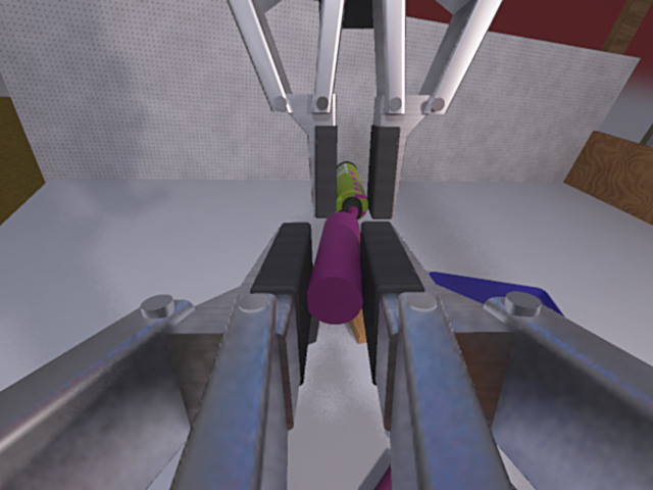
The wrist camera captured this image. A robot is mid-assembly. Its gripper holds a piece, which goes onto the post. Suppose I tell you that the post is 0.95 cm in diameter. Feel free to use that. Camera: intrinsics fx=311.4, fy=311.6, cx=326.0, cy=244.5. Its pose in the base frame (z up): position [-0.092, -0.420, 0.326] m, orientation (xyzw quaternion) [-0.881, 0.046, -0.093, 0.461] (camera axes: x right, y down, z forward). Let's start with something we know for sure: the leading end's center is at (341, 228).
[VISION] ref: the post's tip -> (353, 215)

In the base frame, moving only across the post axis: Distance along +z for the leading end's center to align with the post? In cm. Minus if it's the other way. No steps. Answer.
+0.08
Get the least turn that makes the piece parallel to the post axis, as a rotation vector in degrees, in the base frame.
[0, 1, 3]
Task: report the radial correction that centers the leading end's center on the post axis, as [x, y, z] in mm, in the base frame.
[5.1, -1.0, 0.8]
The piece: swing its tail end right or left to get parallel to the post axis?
Right
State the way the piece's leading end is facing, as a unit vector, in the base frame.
[0.27, 0.95, -0.16]
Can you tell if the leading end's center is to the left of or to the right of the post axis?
Left
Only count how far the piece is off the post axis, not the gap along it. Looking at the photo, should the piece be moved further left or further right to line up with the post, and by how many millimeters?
Further right, 5.2 mm
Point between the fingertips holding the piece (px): (336, 259)
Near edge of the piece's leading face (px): (339, 211)
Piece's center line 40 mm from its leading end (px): (335, 285)
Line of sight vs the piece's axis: 22°
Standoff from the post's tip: 1.48 cm
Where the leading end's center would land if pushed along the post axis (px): (340, 215)
